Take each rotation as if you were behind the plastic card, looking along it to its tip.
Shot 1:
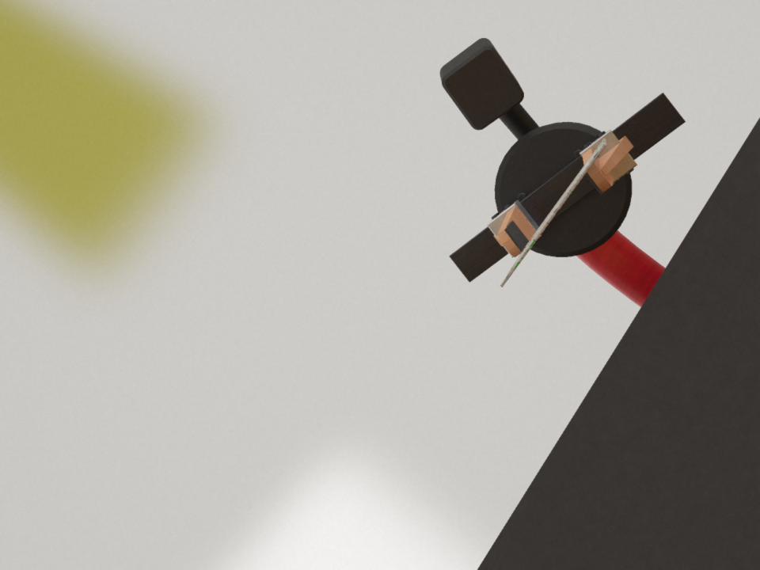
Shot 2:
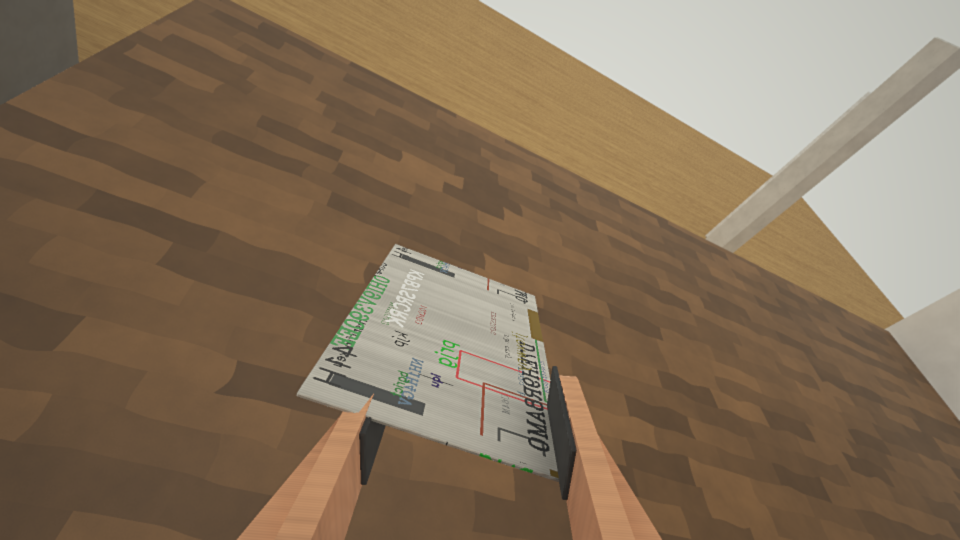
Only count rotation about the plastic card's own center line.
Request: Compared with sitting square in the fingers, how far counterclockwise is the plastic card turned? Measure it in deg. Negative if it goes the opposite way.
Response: -17.3
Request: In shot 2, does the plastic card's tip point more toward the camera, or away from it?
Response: away
